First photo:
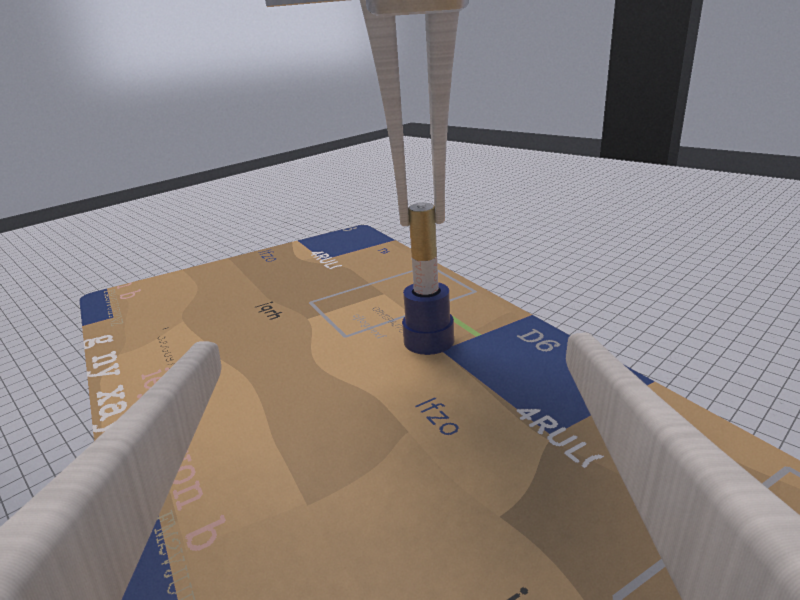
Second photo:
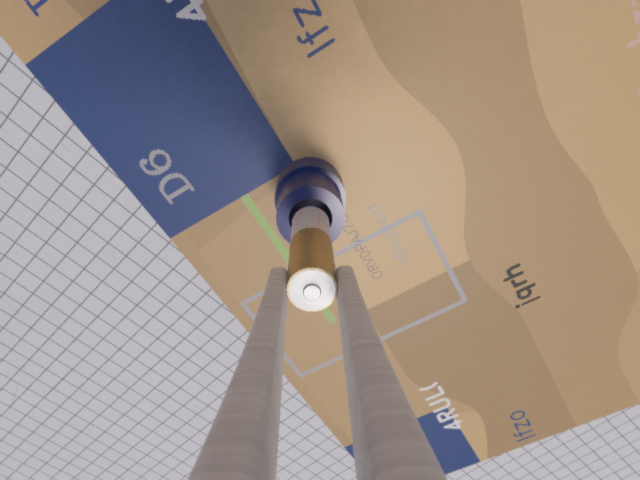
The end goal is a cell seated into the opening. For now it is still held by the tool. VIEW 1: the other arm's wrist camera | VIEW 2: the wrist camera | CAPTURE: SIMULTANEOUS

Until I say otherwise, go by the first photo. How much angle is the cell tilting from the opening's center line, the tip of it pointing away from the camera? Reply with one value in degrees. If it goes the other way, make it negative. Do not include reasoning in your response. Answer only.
3

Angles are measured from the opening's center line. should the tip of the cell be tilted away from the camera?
no

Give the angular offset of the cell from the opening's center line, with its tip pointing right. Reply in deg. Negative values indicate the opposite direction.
0

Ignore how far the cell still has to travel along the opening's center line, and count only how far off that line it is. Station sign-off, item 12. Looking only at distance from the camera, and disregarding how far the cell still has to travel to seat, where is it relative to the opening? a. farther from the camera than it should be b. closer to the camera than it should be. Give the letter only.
a

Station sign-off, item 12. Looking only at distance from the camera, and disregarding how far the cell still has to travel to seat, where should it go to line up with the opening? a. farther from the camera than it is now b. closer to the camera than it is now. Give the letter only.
b
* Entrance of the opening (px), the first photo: [426, 291]
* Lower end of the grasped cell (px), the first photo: [426, 289]
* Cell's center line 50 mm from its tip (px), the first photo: [421, 206]
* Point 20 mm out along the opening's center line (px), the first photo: [424, 258]
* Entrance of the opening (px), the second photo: [310, 219]
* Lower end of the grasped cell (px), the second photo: [310, 223]
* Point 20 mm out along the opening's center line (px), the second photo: [310, 242]
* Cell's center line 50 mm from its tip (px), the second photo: [312, 290]
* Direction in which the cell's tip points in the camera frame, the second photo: [-0.02, -0.40, 0.92]
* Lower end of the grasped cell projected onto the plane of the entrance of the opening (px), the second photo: [310, 223]
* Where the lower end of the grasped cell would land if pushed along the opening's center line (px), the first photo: [426, 289]

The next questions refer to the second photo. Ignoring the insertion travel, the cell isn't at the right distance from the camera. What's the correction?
Bring it closer to the camera.
